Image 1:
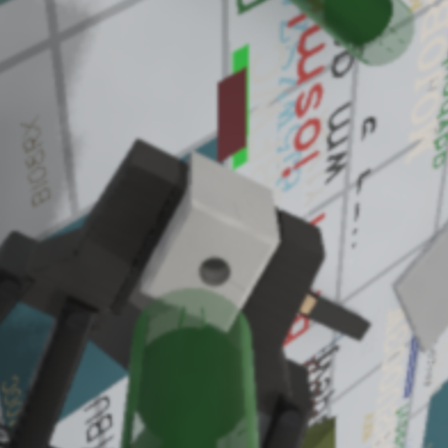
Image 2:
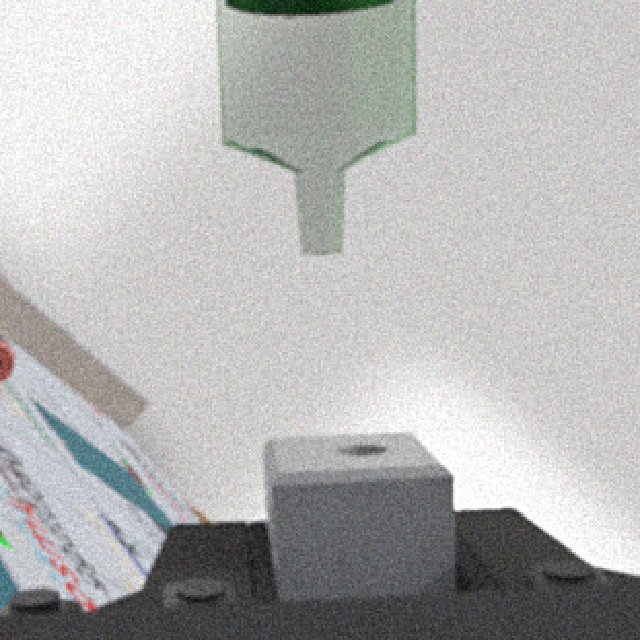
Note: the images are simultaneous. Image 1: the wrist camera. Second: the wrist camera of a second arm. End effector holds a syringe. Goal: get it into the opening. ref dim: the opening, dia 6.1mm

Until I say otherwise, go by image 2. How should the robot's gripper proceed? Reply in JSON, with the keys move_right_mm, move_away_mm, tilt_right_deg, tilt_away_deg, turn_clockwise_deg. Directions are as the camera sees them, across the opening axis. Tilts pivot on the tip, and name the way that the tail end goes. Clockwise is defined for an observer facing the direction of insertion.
{"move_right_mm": 3.8, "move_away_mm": 1.4, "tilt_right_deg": 0, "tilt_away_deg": 0, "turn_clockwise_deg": 0}
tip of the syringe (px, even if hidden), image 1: (192, 313)
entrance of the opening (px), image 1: (214, 271)
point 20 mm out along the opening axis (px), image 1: (215, 315)
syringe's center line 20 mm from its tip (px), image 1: (191, 365)
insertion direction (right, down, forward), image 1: [0.00, -0.42, 0.91]
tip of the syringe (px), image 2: (321, 254)
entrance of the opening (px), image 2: (361, 449)
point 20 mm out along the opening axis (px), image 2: (358, 265)
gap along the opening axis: 21.3 mm
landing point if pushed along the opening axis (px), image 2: (327, 453)
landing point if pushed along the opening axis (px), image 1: (193, 267)

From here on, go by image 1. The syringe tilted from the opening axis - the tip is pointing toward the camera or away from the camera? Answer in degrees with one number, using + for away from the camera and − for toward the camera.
0.0

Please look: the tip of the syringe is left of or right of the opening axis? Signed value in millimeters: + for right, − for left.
-3.9

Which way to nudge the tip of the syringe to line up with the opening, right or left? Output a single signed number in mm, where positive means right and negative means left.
+3.9
